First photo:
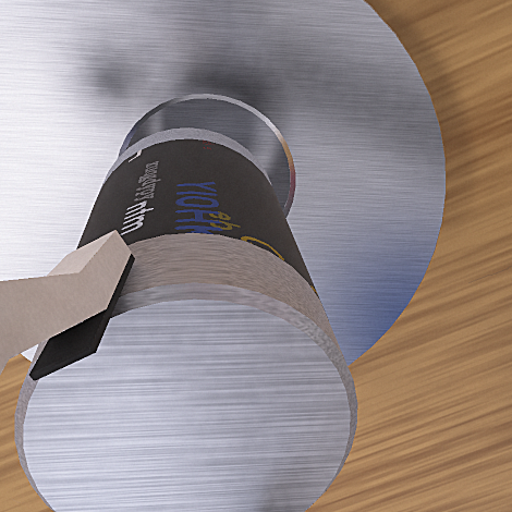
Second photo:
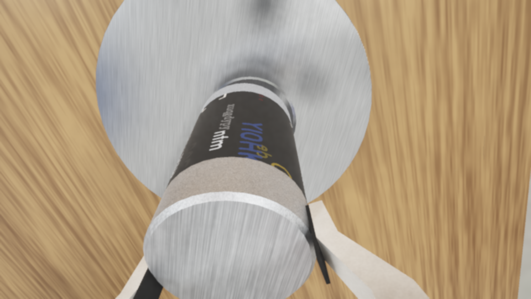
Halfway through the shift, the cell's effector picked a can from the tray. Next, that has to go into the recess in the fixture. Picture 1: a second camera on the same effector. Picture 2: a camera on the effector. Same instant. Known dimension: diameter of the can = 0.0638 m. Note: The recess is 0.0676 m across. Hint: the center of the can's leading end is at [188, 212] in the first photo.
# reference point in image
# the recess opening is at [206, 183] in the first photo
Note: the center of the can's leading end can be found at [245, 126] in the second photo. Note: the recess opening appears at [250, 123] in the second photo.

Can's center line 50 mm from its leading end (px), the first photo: [189, 276]
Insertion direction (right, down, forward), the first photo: [-0.04, -0.39, 0.92]
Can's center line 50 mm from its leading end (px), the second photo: [241, 166]
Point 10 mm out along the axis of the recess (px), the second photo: [249, 127]
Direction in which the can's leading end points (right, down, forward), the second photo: [-0.01, -0.50, 0.86]
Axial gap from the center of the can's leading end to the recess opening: 23 mm
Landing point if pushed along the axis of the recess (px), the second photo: [247, 116]
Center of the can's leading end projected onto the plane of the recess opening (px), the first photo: [192, 190]

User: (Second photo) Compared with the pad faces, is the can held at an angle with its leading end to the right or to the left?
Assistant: Right

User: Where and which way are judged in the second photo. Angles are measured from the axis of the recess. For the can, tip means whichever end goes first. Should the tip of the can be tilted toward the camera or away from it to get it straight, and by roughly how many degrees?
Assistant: Away from the camera, 5°

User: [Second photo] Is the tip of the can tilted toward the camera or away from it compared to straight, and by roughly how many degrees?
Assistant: Toward the camera, 5°

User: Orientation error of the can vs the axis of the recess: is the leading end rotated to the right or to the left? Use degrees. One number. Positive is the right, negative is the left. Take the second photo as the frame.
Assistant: -1

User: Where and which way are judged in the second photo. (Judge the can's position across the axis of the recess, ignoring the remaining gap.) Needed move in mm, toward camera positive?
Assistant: -5 mm
